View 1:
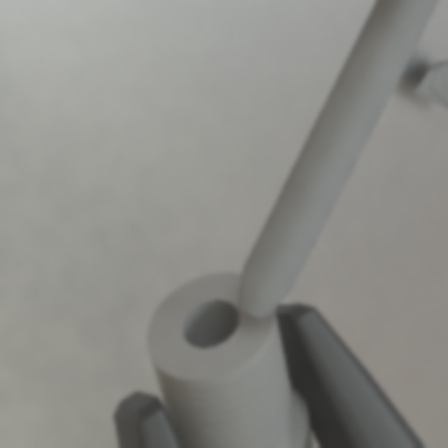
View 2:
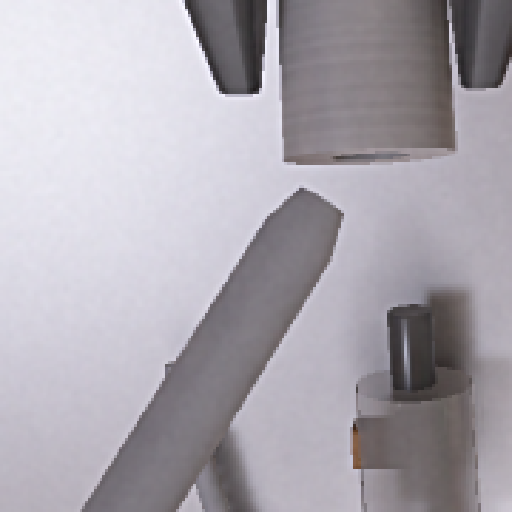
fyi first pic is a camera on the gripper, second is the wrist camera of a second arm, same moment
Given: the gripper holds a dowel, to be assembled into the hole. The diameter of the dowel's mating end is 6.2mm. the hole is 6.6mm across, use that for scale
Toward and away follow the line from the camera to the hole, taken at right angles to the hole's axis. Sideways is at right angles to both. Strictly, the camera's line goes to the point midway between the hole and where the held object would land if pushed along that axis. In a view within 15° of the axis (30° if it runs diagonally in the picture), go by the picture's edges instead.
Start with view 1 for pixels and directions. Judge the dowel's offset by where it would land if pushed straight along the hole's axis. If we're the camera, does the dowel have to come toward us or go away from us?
away from us
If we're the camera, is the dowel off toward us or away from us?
toward us
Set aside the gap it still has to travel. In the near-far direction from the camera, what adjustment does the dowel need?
Move it farther from the camera.
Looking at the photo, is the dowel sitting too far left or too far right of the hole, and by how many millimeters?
Too far right, 5.1 mm
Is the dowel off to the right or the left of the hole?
It's off to the right.
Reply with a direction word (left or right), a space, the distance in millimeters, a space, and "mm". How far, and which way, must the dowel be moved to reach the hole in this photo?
left 5.1 mm
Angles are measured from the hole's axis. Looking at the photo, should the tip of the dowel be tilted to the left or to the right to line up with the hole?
To the right.
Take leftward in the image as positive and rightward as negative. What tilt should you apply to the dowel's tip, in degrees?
-34°
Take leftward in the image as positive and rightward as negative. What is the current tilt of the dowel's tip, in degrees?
34°
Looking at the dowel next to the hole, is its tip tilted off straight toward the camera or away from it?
Its tip is tilted off toward the camera.
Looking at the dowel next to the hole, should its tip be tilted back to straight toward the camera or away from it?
Its tip should be tilted back away from the camera.
